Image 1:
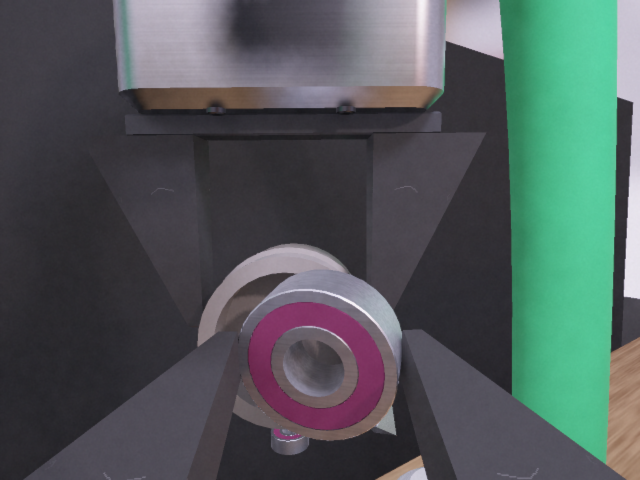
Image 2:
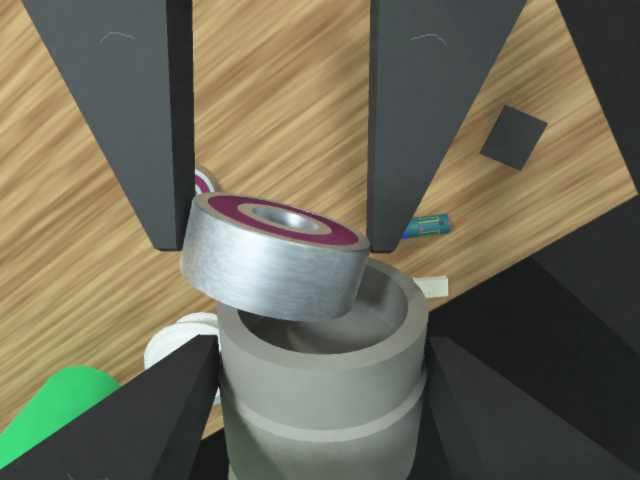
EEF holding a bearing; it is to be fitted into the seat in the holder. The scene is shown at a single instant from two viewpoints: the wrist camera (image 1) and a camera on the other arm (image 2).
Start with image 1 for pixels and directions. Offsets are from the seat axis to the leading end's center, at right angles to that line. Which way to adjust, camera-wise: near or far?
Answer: Far.
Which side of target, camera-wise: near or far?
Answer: Near.
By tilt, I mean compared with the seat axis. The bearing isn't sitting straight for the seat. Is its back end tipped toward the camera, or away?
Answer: Away
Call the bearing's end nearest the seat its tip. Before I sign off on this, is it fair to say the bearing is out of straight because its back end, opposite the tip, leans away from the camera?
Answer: Yes
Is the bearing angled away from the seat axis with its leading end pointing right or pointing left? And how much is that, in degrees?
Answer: Right, 14°
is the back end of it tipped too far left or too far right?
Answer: left
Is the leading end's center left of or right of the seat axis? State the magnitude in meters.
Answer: Right, 0.0113 m
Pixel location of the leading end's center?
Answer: (328, 339)
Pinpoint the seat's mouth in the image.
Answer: (285, 343)
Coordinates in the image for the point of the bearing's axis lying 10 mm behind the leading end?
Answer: (318, 359)
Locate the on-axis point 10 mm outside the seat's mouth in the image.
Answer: (281, 354)
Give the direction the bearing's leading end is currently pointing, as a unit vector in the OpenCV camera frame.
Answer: [0.26, -0.24, 0.94]
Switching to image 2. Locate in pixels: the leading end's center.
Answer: (269, 279)
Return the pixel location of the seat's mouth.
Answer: (322, 297)
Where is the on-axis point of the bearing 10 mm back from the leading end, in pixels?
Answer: (280, 236)
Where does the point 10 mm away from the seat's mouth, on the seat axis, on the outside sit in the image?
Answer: (322, 259)
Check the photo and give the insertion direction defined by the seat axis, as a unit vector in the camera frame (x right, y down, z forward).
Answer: [-0.01, 0.90, 0.43]
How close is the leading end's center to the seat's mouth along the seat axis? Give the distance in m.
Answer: 0.0065 m
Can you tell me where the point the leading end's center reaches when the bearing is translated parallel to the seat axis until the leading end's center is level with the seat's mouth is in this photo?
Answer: (270, 303)
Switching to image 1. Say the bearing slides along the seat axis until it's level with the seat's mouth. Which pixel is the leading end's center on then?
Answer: (327, 333)
